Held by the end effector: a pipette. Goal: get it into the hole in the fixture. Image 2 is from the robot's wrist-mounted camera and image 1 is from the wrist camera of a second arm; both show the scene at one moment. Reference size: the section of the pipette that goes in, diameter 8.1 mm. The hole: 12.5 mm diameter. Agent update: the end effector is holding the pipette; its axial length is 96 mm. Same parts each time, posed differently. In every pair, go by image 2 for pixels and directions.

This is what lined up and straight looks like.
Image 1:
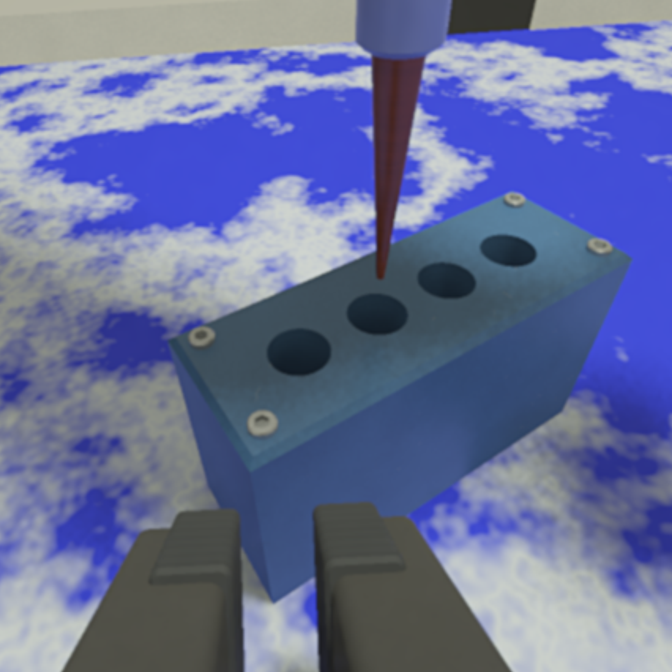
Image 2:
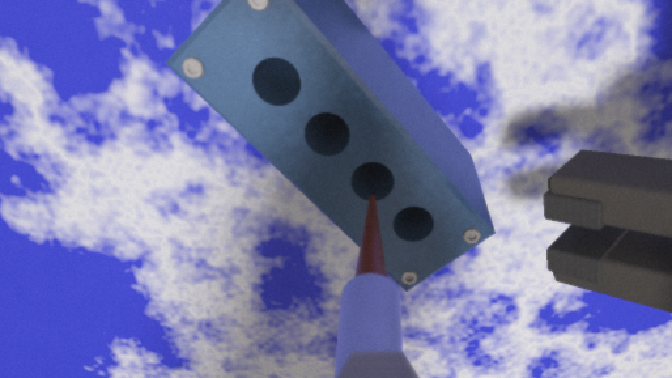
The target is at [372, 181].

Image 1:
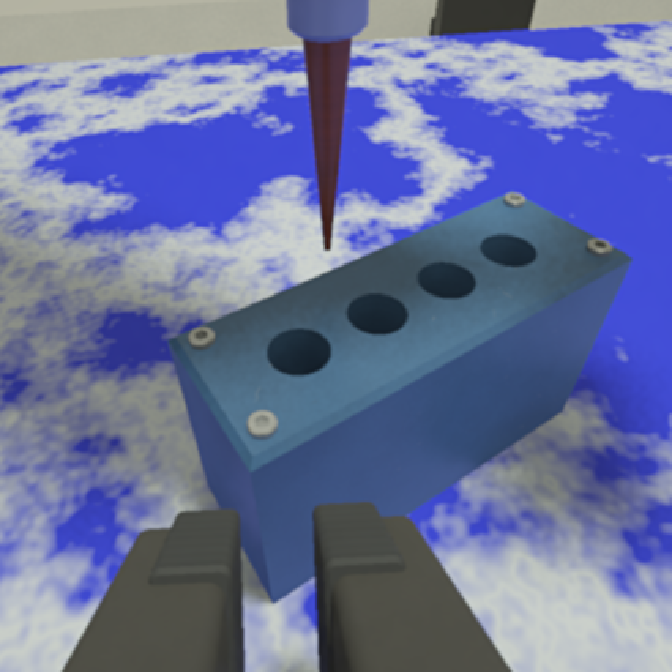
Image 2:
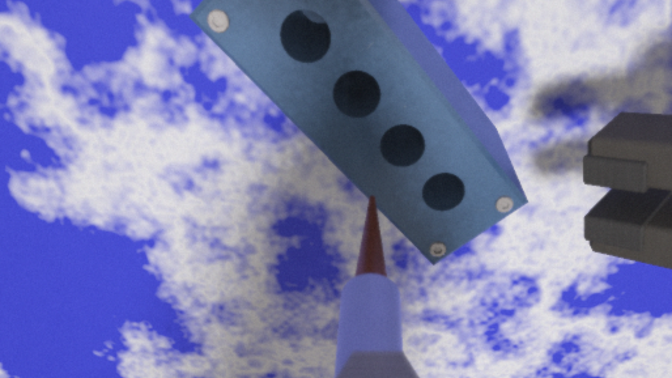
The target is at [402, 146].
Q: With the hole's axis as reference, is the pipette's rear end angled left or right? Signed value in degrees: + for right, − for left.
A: 0

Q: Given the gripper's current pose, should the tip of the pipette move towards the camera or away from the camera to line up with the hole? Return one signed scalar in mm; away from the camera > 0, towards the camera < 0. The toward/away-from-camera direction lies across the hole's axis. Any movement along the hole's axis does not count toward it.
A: -10.8

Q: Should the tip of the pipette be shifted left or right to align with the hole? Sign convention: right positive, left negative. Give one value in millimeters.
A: 8.7

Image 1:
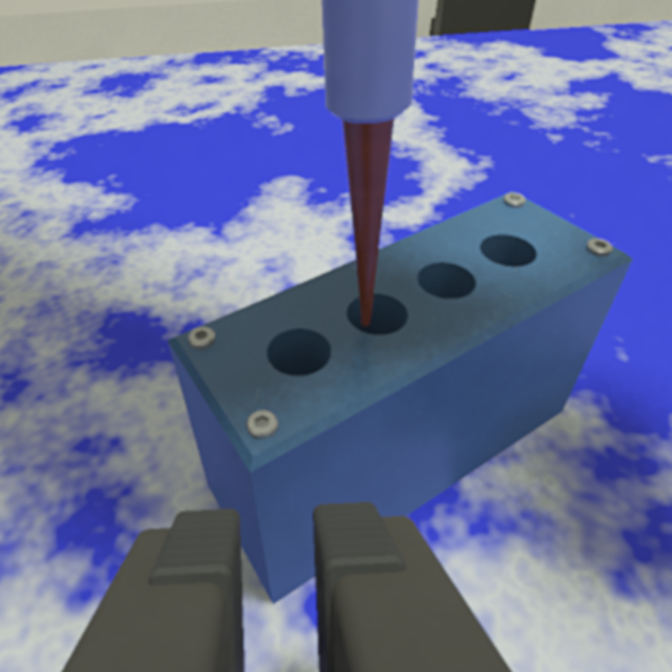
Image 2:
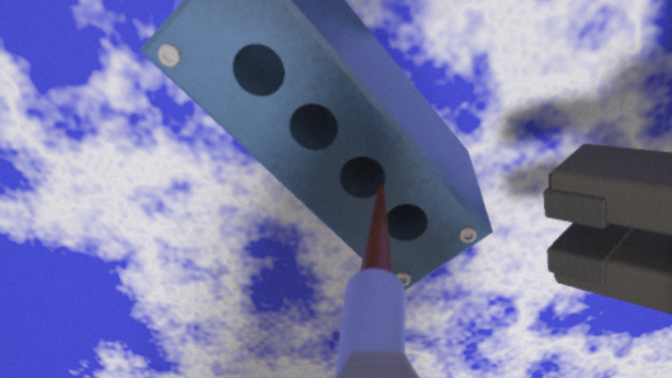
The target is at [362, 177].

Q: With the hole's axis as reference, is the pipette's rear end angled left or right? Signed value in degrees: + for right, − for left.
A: -2

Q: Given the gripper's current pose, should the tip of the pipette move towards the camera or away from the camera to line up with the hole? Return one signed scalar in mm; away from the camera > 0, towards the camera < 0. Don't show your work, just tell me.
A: -2.0

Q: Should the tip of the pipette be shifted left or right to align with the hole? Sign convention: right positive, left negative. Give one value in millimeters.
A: -5.1
